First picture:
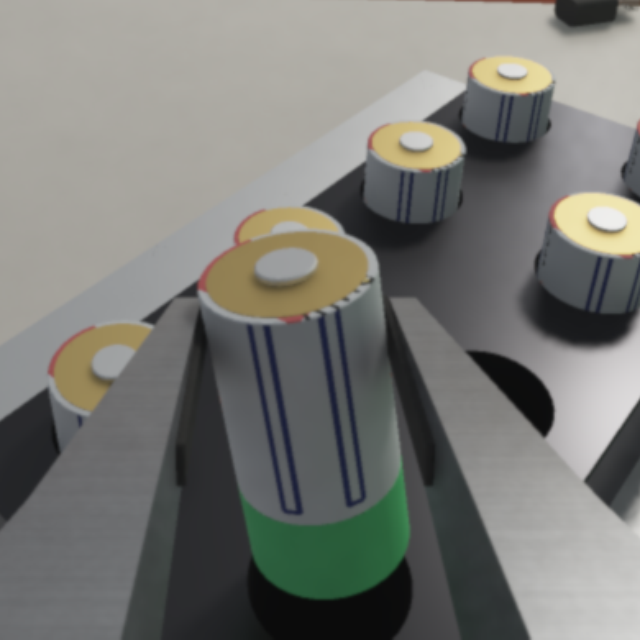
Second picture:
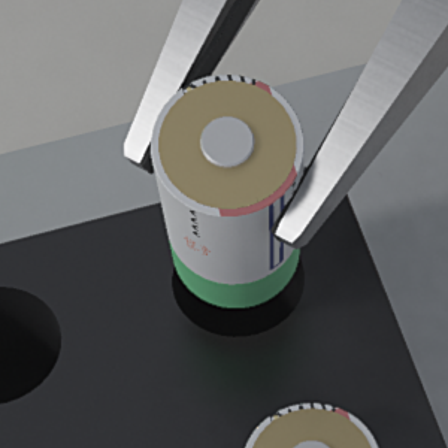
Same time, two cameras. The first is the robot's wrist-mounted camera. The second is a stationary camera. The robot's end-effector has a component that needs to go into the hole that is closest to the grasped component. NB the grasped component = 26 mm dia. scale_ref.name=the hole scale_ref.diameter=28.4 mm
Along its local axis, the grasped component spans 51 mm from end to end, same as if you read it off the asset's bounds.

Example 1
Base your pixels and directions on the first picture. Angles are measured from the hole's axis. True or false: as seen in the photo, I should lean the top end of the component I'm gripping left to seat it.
False
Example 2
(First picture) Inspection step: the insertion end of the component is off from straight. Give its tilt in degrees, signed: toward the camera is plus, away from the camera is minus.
9°
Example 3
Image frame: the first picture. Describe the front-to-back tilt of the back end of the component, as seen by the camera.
Leaning away from the camera
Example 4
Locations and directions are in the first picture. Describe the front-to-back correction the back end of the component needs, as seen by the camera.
Leaning toward the camera
